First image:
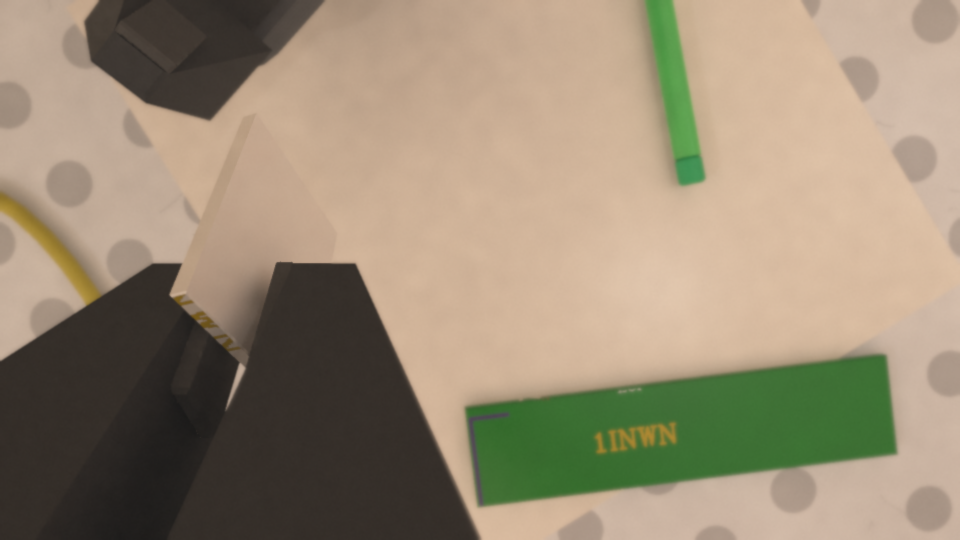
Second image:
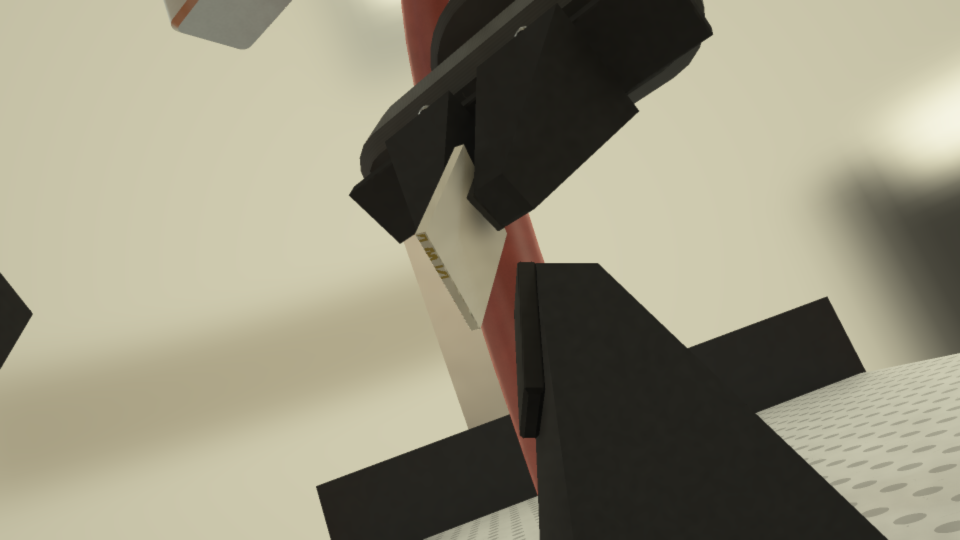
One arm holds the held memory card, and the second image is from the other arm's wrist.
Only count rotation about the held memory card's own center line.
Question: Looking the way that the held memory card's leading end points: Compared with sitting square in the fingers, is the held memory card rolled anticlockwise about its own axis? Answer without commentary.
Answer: yes
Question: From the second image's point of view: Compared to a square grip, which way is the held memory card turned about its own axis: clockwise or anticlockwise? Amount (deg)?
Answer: clockwise, 18°
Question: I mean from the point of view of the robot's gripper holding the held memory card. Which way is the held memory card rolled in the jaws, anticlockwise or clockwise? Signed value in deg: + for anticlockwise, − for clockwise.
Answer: 18
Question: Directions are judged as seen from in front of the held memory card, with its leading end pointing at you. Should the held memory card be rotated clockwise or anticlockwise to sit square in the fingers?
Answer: anticlockwise
